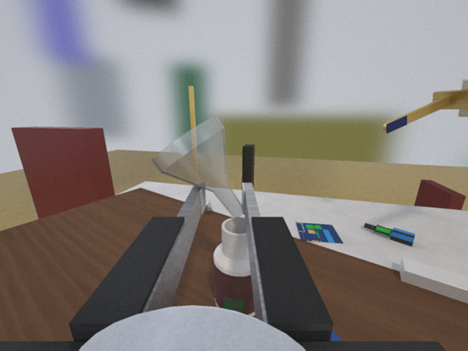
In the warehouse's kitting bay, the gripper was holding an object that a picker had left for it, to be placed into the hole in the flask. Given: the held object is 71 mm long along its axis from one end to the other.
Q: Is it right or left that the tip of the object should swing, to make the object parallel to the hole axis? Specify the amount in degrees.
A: 34° left
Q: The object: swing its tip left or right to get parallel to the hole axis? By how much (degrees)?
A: 34° left
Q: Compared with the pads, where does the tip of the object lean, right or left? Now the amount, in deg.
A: 34° right
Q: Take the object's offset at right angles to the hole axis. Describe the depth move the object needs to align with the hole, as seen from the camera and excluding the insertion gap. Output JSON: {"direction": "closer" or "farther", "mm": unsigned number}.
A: {"direction": "closer", "mm": 10.3}
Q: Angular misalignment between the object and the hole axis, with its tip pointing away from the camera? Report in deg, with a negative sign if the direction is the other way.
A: -2
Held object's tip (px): (239, 214)
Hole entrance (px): (239, 225)
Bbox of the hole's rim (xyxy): [224, 218, 254, 233]
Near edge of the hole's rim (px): (239, 233)
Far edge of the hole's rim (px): (239, 218)
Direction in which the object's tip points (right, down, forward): [0.56, 0.80, 0.19]
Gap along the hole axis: 4.2 mm
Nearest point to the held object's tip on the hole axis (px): (239, 220)
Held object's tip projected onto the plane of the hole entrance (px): (239, 218)
